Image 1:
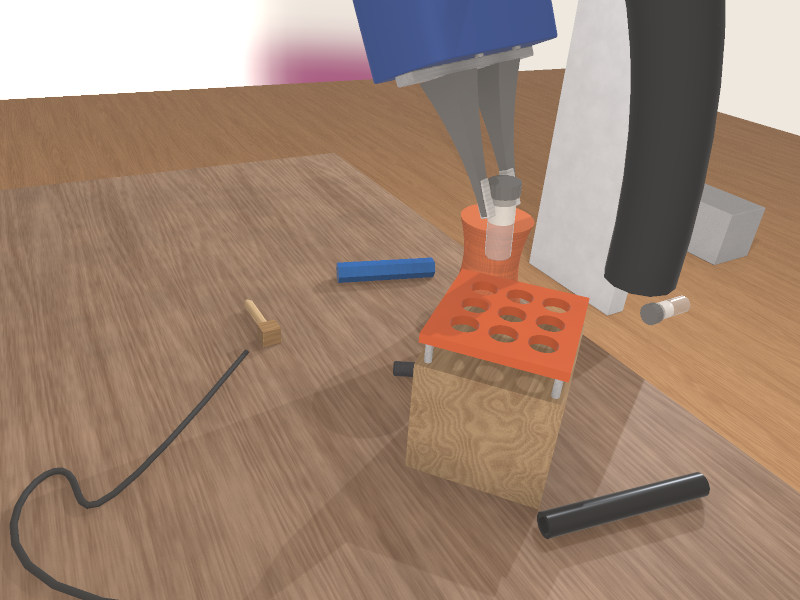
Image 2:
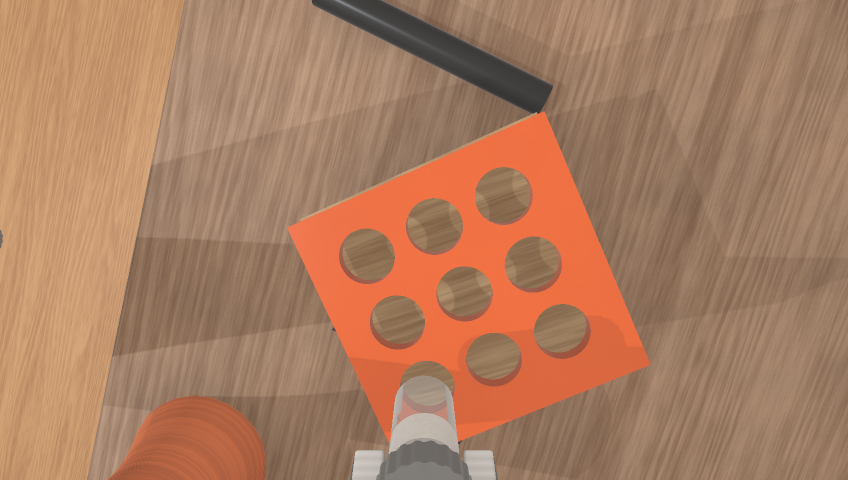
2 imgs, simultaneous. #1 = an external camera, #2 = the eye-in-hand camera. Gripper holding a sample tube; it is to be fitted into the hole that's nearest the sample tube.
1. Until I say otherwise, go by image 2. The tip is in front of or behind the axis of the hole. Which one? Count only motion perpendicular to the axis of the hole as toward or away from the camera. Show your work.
Image 2: tip at (423, 401), hole at (427, 387)
Image 1: tip at (497, 255), hole at (484, 288)
Let g be the gap along the axis, d the offset away from image 2's camera, and s the offset to the right in image 2
s ≈ -0.5 mm
In image 2 it looks 4.3 mm out along the axis: 0.37 g + 0.93 d = 4.3
In image 1 it looks 22.6 mm out along the axis: 0.87 g + 0.32 d - 0.37 s = 22.6
Solving: g = 28.2 mm, d = -6.6 mm
=> in front
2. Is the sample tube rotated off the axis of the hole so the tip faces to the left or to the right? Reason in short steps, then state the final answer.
Tip at (423, 401)
30 mm back along its center line: (423, 455)
If it were straight, that would be at (417, 451)
The difference has a component of 6.6 px to the right
At about 4.13 px/mm, that's 6.6 / 4.13 = 1.6 mm
Its tail end leans asin(1.6 / 30) = 3° that way, so its tip points to the left
=> left
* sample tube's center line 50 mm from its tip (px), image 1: (504, 183)
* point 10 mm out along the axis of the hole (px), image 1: (486, 275)
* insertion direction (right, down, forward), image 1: [-0.06, 0.85, 0.52]
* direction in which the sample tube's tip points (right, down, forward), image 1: [-0.01, 0.85, 0.53]
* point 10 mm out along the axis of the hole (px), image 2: (425, 398)
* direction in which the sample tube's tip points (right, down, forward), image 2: [0.00, -0.16, 0.99]
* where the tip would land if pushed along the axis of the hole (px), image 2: (428, 368)
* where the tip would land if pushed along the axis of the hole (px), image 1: (491, 292)
